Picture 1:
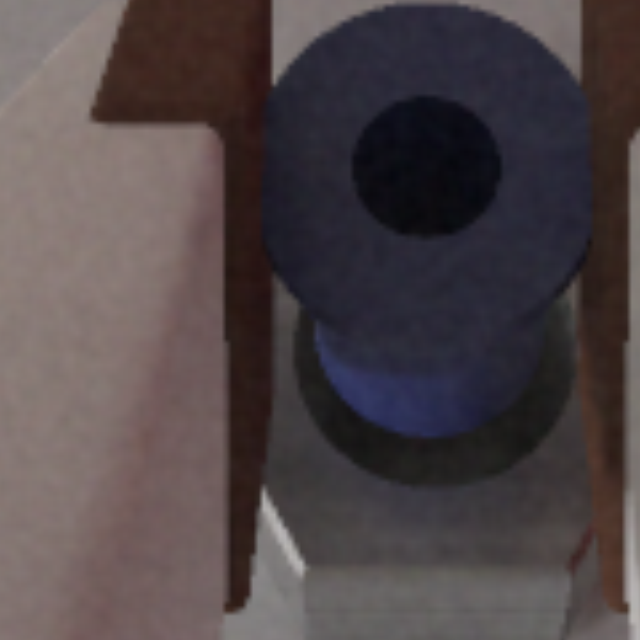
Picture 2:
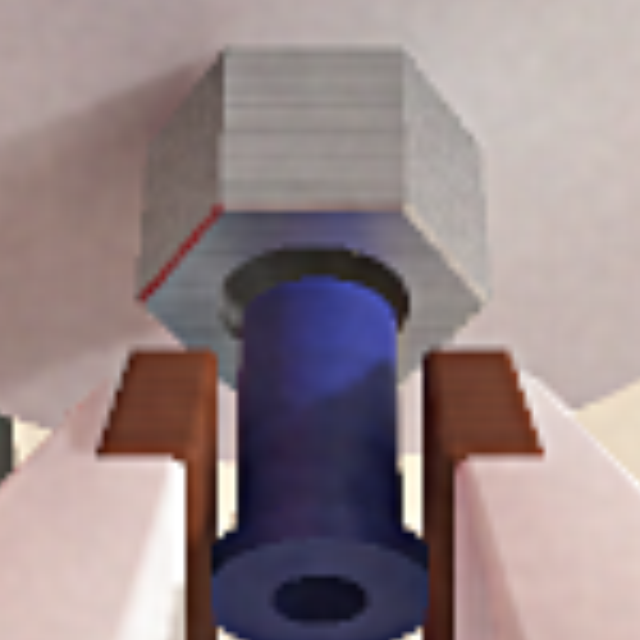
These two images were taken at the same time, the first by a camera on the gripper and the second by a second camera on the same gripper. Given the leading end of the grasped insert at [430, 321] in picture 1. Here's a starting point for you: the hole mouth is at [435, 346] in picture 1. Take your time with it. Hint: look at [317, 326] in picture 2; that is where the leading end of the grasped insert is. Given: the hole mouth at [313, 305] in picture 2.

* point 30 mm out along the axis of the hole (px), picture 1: [437, 75]
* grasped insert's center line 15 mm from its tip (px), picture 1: [427, 200]
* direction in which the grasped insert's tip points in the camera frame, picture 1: [0.01, 0.49, 0.87]
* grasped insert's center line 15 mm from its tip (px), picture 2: [319, 542]
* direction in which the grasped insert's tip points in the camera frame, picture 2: [-0.01, -0.74, 0.67]
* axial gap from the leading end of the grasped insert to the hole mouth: 1.1 mm
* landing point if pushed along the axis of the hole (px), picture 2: [317, 312]
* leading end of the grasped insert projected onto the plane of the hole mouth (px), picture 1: [430, 329]

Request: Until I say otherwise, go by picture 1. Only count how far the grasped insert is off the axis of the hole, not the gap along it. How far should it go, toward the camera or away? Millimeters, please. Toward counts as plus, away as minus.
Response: +0.7 mm

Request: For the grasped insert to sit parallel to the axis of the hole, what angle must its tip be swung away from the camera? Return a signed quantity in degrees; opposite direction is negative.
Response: 0
